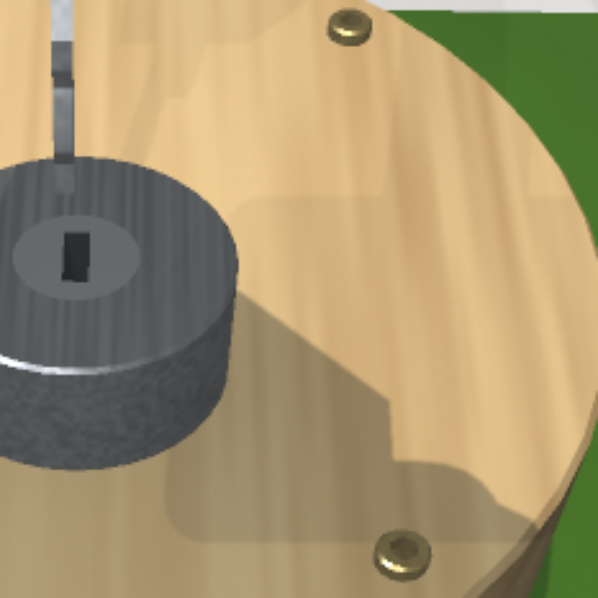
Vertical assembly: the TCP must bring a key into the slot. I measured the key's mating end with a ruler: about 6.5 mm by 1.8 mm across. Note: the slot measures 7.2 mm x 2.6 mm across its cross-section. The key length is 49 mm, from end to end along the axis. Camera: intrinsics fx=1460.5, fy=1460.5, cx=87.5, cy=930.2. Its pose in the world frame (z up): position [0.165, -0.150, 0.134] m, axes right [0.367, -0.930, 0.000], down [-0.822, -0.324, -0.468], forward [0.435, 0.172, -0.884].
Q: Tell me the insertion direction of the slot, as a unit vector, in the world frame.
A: [0.00, 0.00, -1.00]
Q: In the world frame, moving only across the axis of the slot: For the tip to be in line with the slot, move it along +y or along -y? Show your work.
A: Move right ≈ 1.0 mm, along [0.38, -0.93, 0.00]
Move farther from the camera ≈ 0.0 mm, along [0.93, 0.38, 0.00]
y: 1.0 × -0.93 + 0.0 × 0.38 = -0.9 mm
Answer: -y
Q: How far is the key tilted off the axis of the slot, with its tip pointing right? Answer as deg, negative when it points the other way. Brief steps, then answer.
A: Tip at (64, 187)
10 mm back along its center line: (63, 81)
If it were straight, that would be at (63, 81)
The difference has a component of 0.0 px right
At about 11.5 px/mm, that's 0.0 / 11.5 = 0.0 mm
Its tail end leans asin(0.0 / 10) = 0° that way
Answer: 0
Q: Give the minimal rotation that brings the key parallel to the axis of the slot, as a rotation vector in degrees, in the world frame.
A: [0, 0, 0]
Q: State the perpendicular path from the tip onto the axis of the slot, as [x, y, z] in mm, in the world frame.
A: [0.4, -1.0, 0.0]
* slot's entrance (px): (76, 257)
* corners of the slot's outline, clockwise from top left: (64, 232), (90, 232), (88, 282), (61, 281)
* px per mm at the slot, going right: 10.3
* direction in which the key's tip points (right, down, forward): [0.00, 0.47, 0.88]
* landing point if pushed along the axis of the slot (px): (65, 257)
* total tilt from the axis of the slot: 0°
